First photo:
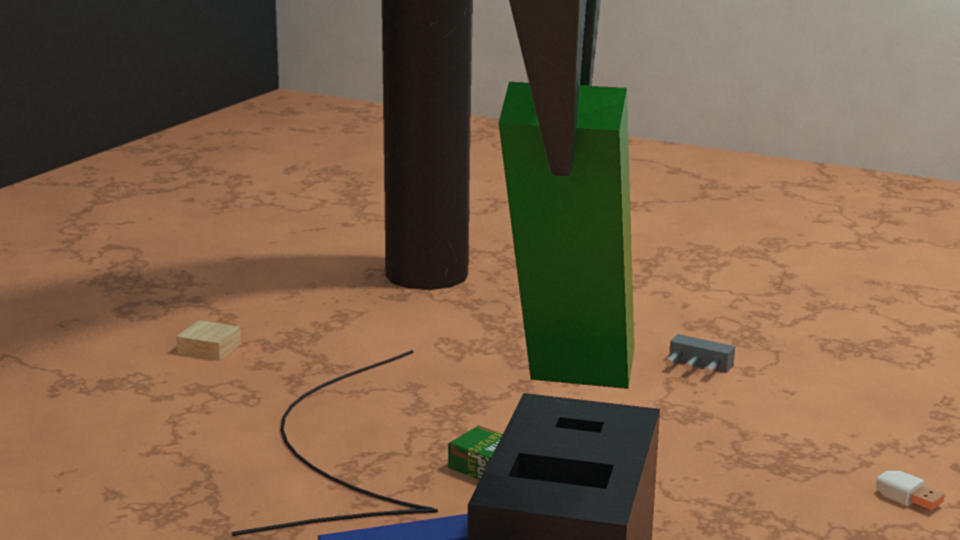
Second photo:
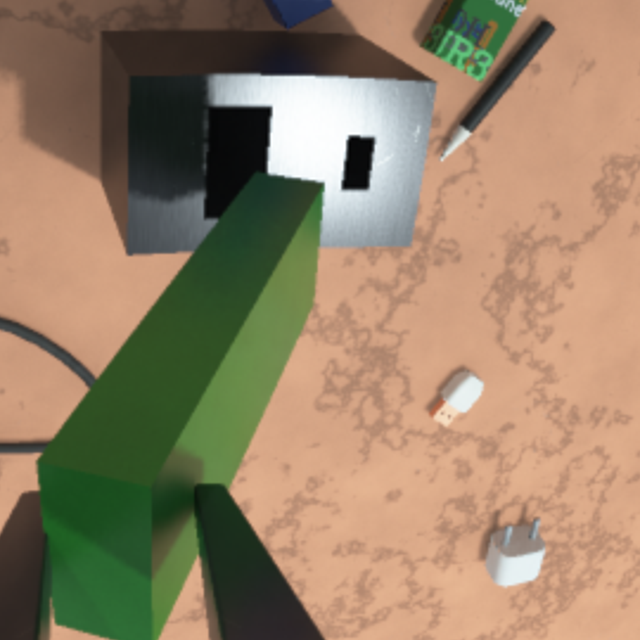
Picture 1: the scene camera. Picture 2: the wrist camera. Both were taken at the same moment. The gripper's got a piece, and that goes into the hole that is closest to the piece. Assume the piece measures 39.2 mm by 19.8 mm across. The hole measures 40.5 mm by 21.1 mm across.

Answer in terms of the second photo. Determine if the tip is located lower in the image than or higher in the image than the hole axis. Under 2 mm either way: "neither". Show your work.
Tip at (286, 239), hole at (237, 163)
Gap along the axis ≈ 47.3 mm
Pushed straight in, it lands at (244, 181)
Its miss has a component of 18.2 px down in the image
Scale that way ≈ 2.78 px/mm
Offset = 18.2 / 2.78 = 6.5 mm
Final answer: lower
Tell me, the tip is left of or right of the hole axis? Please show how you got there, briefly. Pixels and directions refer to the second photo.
Tip at (286, 239), hole at (237, 163)
Gap along the axis ≈ 47.3 mm
Pushed straight in, it lands at (244, 181)
Its miss has a component of 8.0 px right
Scale that way ≈ 2.93 px/mm
Offset = 8.0 / 2.93 = 2.7 mm
Final answer: right
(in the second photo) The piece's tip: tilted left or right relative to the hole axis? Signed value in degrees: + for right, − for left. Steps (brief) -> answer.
Tip at (286, 239)
50 mm back along its center line: (240, 316)
If it were straight, that would be at (344, 323)
The difference has a component of 96.0 px left
At about 3.87 px/mm, that's 96.0 / 3.87 = 24.8 mm
Its back end leans asin(24.8 / 50) = 30° that way, so its tip points right
Final answer: +30
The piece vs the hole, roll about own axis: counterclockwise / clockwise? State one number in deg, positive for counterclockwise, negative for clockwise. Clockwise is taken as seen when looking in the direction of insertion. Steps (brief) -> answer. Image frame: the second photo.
Across its tip, its midline runs from (253, 234) to (319, 244)
Matched to the hole, that would run from (253, 233) to (319, 245)
So it's rolled about 2° counterclockwise
Final answer: +2
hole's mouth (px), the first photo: (561, 470)
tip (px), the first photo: (582, 364)
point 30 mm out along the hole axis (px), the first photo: (563, 404)
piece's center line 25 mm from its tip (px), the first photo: (579, 326)
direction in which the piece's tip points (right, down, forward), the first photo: [0.10, 0.64, 0.76]
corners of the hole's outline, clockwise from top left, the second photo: (209, 105), (272, 105), (263, 218), (203, 219)
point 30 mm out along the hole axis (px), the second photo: (262, 196)
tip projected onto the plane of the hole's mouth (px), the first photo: (578, 469)
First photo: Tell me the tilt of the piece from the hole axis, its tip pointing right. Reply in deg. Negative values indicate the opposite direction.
+4
